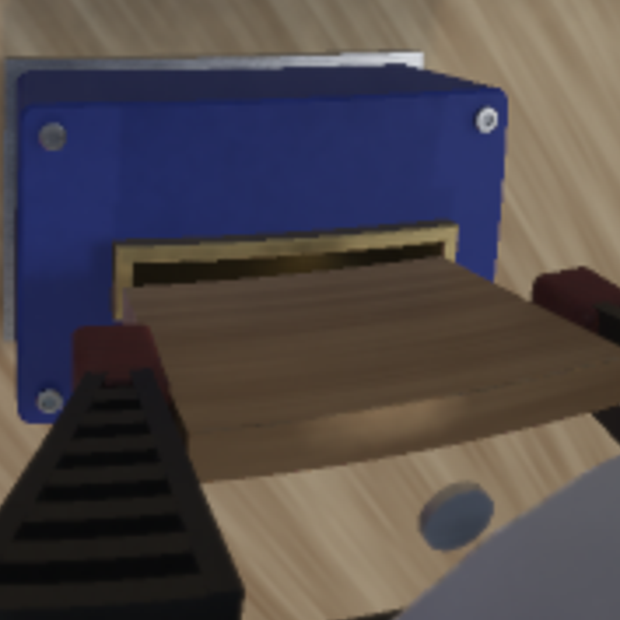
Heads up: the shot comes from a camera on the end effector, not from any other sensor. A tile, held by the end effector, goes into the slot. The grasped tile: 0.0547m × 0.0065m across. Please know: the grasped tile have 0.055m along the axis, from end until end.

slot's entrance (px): [295, 275]
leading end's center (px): [289, 293]
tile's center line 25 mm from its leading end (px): [341, 341]
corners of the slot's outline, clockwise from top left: [133, 264], [443, 242], [440, 280], [132, 304]
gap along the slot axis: 6 mm
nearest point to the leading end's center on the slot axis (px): [305, 286]
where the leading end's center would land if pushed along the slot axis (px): [280, 282]
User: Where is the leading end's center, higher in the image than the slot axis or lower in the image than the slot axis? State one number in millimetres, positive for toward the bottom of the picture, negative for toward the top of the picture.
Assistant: 1
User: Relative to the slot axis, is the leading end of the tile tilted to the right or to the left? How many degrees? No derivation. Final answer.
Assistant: 0°
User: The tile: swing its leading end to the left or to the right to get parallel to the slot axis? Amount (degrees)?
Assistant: 0°
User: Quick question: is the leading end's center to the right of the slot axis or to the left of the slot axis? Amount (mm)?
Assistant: left, 3 mm
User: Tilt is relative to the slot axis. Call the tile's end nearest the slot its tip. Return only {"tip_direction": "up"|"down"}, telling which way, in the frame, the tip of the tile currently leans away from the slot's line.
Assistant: {"tip_direction": "down"}
